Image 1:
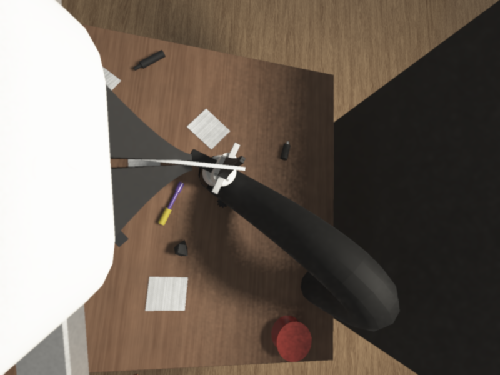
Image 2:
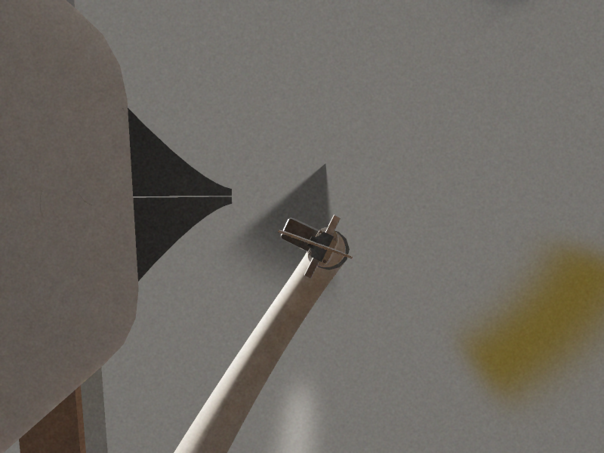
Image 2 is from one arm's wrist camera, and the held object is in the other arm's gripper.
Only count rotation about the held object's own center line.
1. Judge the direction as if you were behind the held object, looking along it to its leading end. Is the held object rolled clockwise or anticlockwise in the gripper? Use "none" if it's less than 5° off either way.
clockwise
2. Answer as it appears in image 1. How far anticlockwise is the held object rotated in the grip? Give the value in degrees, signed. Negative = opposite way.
-7
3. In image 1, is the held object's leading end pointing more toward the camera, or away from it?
away
